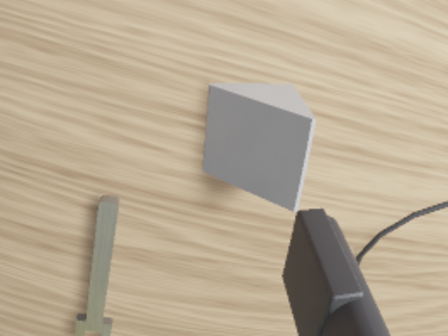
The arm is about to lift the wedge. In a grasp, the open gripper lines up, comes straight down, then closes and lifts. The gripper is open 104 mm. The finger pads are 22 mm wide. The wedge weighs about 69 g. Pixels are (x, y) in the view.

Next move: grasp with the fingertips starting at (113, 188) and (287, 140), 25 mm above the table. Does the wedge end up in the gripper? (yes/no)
no
